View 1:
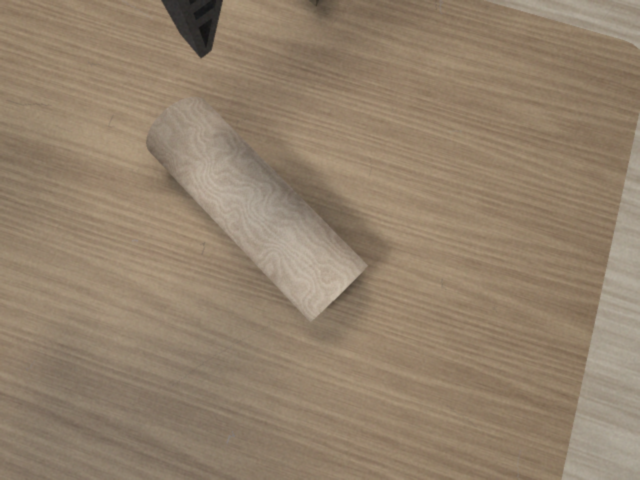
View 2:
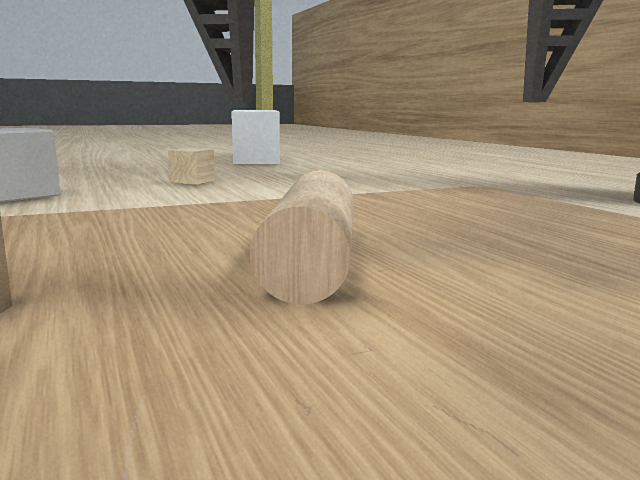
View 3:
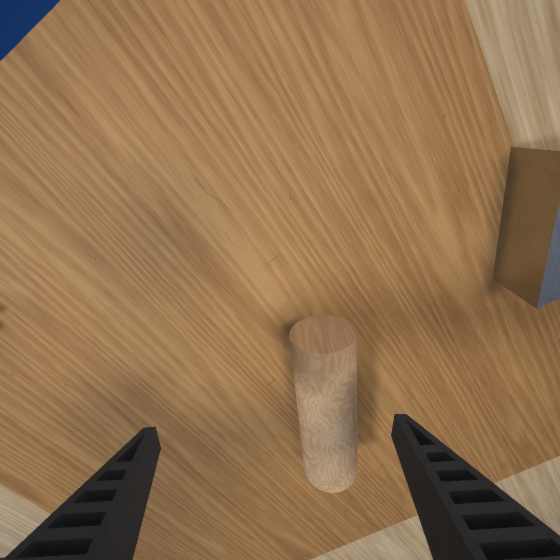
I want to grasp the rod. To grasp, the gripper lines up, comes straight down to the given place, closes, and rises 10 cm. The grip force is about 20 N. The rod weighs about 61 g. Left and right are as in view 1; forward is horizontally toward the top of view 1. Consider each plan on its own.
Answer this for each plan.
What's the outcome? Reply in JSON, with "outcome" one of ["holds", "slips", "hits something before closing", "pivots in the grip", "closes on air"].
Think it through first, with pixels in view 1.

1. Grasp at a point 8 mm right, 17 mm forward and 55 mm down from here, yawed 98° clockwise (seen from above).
Open fingertips: (121, 65) and (214, 225)
Their height above the table: 15 mm
Way in: a finger hits the rod at (218, 212).
Answer: {"outcome": "hits something before closing"}

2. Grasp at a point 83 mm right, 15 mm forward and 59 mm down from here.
Open fingertips: (251, 210) and (399, 93)
Their height above the table: 11 mm
Way in: a finger hits the rod at (232, 186).
Answer: {"outcome": "hits something before closing"}

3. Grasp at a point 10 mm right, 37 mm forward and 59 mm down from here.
Open fingertips: (97, 164) and (250, 51)
Their height above the table: 11 mm
Way in: clear.
Between the pads: nothing. They close 6 mm to the side of it.
Answer: {"outcome": "closes on air"}

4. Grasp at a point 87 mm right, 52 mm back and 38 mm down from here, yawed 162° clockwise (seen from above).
Open fingertips: (276, 391) and (398, 197)
Their height above the table: 31 mm
Way in: clear.
The fingers overlap it by 4 mm from their tips.
They meet a corner or a slope.
That's too steep for friction to hold.
Answer: {"outcome": "slips"}

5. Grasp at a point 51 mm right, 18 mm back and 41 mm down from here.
Open fingertips: (162, 280) and (335, 144)
Their height above the table: 29 mm
Way in: clear.
The fingers overlap it by 6 mm from their tips.
They meet a corner or a slope.
That's too steep for friction to hold.
Answer: {"outcome": "slips"}

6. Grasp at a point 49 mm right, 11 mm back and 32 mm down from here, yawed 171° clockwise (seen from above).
Open fingertips: (162, 273) and (322, 107)
Their height above the table: 38 mm
Way in: clear.
Between the pads: nothing. They close 3 mm short of it.
Answer: {"outcome": "closes on air"}
